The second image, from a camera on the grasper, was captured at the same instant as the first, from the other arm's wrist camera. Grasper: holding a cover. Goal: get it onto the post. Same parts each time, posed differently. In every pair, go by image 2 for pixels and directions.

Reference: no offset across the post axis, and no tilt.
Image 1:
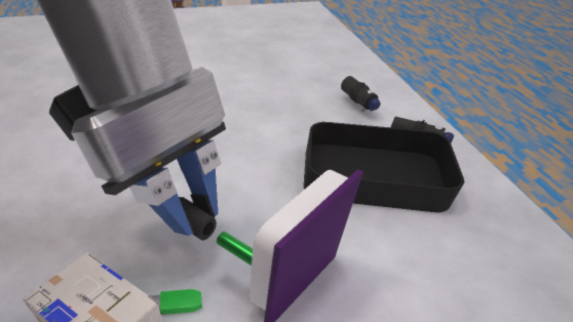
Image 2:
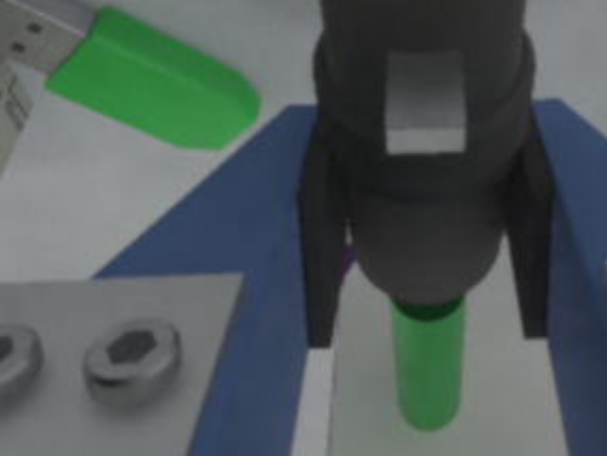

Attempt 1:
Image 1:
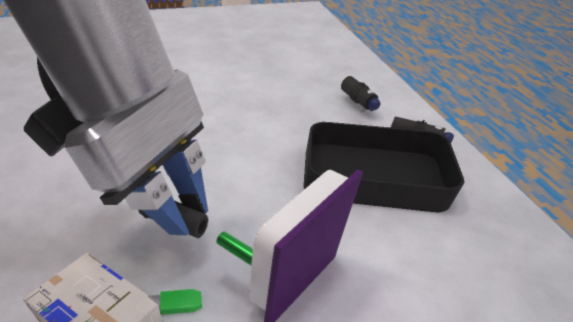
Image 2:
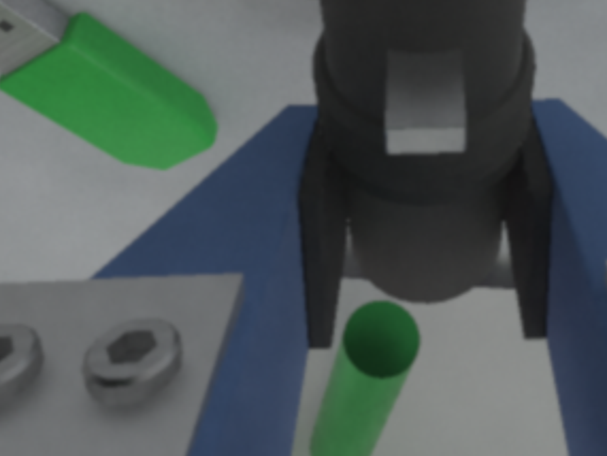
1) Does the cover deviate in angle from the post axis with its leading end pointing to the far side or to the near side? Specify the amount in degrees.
Far side, 5°

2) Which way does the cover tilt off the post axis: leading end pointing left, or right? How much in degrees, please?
Right, 11°

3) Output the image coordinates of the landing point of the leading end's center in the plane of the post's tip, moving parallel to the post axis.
(396, 311)

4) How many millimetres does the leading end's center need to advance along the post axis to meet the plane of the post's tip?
20.7 mm
